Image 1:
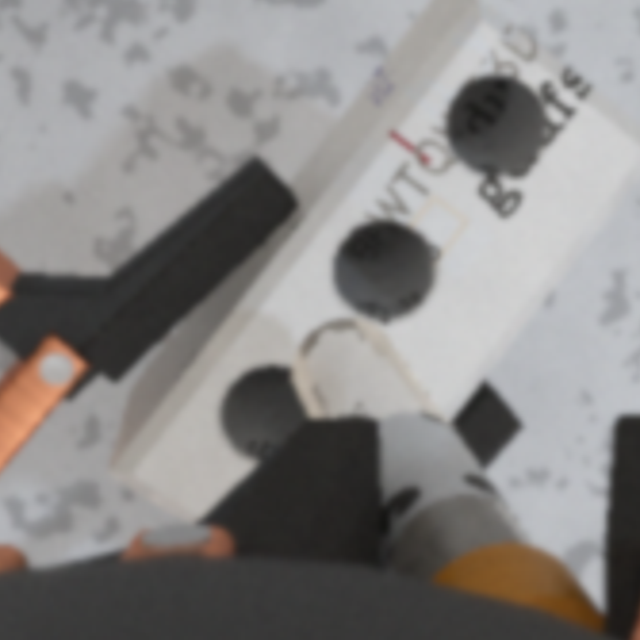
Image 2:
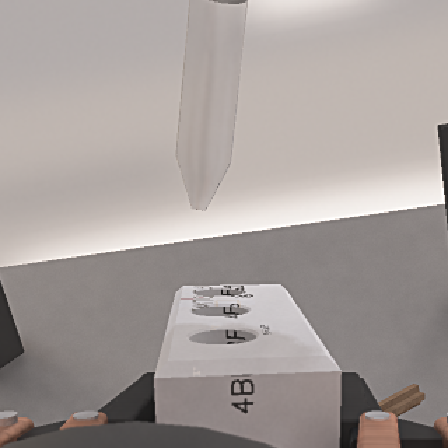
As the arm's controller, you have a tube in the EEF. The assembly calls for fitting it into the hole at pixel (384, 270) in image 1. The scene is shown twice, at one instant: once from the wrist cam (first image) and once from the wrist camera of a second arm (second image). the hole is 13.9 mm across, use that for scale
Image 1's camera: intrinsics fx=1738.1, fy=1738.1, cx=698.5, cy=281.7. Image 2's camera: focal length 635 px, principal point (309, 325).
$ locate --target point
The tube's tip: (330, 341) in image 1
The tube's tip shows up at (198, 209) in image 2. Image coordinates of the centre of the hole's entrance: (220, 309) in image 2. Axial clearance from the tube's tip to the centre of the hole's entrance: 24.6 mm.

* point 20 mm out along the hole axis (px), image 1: (395, 304)
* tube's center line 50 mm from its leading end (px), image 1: (416, 487)
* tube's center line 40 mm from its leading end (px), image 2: (216, 20)
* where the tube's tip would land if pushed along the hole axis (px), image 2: (202, 317)
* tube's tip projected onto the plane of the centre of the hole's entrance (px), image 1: (323, 296)
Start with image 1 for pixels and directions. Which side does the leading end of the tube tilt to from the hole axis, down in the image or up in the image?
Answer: up
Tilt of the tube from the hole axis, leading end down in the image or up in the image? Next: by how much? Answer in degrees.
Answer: up, 3°
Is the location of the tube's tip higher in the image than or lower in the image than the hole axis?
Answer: lower
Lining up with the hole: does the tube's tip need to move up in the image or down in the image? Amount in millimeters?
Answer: up, 3.2 mm
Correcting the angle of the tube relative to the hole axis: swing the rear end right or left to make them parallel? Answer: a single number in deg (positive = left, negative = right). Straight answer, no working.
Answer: 7
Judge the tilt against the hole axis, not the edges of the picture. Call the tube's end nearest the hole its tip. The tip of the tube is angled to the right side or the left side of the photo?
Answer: It is angled to the left side.
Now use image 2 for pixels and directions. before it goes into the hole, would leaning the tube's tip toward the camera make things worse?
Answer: yes
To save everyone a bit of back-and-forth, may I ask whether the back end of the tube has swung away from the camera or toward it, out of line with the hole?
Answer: Away
